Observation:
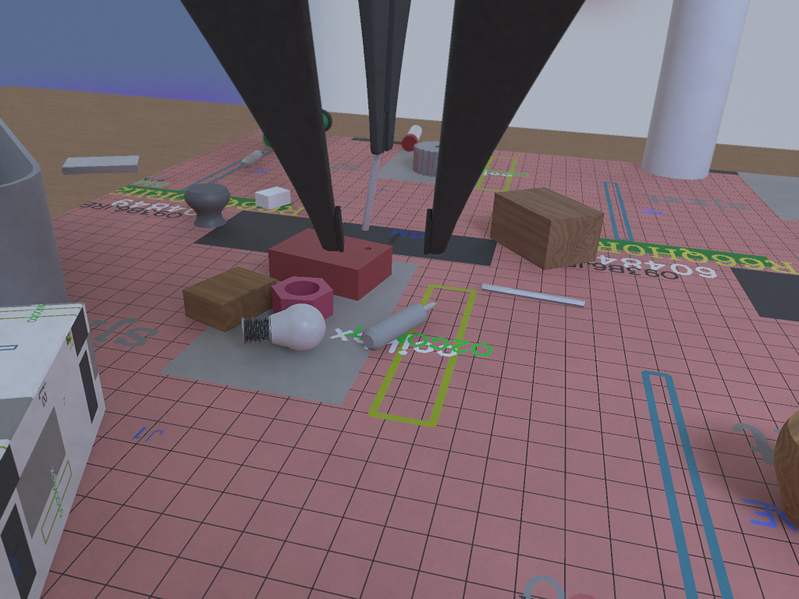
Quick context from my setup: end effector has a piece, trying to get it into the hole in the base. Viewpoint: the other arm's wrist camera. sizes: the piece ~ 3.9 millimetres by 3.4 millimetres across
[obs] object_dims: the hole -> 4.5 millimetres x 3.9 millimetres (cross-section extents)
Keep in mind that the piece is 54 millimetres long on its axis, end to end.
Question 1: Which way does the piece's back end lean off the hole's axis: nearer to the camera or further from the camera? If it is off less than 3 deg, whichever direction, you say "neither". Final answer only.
nearer
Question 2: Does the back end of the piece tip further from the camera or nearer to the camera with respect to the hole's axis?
nearer
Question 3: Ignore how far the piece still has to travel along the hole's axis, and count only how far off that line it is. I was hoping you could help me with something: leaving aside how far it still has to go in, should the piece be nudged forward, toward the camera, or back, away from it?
forward
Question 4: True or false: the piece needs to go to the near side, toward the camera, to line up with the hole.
True
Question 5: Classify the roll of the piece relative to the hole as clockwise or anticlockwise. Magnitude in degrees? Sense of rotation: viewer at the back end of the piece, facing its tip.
Unclear from this view: somewhere between 44 deg clockwise and 20 deg anticlockwise. A closer look or another angle would help.
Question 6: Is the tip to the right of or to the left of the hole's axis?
left
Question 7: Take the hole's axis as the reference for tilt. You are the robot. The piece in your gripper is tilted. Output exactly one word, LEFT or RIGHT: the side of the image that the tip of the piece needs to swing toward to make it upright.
RIGHT
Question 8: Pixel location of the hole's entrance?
[367, 248]
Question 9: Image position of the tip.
[365, 229]
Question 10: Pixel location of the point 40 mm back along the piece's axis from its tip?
[376, 158]
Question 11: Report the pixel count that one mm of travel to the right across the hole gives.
1.9
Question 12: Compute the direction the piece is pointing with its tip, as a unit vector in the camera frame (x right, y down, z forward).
[-0.17, 0.85, 0.50]
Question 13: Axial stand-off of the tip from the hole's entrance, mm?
9.1 mm
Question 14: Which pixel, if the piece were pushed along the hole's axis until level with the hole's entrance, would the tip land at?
[364, 245]
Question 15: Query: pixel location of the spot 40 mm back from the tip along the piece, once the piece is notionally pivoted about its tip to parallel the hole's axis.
[366, 155]
